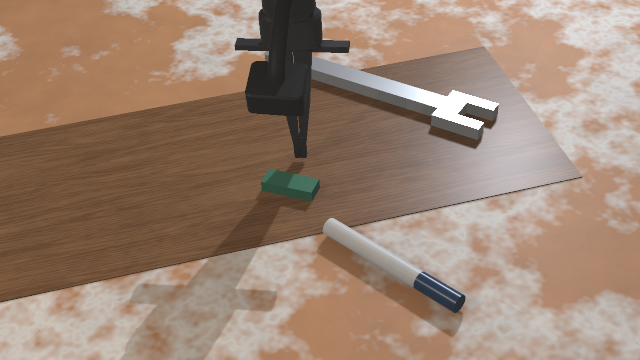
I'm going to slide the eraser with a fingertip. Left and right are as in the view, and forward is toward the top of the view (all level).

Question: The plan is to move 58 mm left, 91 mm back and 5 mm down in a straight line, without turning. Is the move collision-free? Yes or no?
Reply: No
